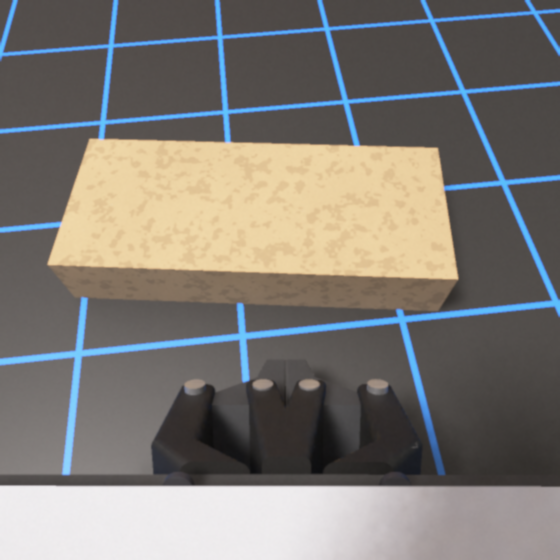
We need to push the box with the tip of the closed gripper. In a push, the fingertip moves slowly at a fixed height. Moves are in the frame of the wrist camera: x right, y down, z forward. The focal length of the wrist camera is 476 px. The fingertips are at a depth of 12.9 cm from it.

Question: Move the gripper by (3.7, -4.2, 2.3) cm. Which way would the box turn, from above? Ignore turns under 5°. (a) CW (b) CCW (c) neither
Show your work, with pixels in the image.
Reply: The push goes from (286, 394) to (400, 244).
In the image, it goes mostly up.
The center of mass is at (257, 222).
The push's line passes right of the center of mass.
Pushing up, right of the center of mass, turns it counterclockwise.
Answer: b

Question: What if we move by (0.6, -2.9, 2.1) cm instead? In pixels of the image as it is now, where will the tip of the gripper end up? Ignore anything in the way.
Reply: (303, 286)
